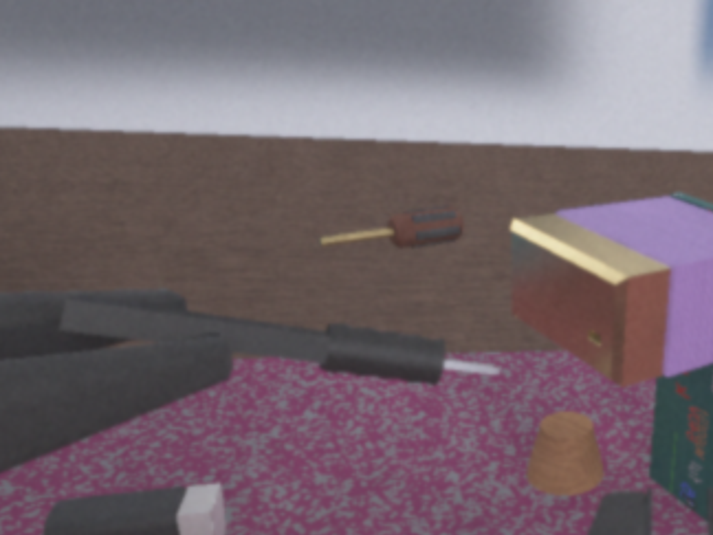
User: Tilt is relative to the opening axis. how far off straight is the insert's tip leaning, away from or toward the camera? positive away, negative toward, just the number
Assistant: -7°

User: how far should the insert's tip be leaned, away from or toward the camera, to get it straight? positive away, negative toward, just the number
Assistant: +7°

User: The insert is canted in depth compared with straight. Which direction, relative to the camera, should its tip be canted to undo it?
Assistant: Away from the camera

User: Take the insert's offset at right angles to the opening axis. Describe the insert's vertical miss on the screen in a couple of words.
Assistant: Too far down

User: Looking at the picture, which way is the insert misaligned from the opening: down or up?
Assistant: Down

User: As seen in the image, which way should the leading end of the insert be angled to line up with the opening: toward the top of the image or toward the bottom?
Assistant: top

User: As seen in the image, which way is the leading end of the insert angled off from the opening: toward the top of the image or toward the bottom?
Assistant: bottom

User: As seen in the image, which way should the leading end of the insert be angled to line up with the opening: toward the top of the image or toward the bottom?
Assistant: top

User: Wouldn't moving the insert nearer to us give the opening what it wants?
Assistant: No

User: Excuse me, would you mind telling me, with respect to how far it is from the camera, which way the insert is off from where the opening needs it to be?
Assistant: Too near the camera
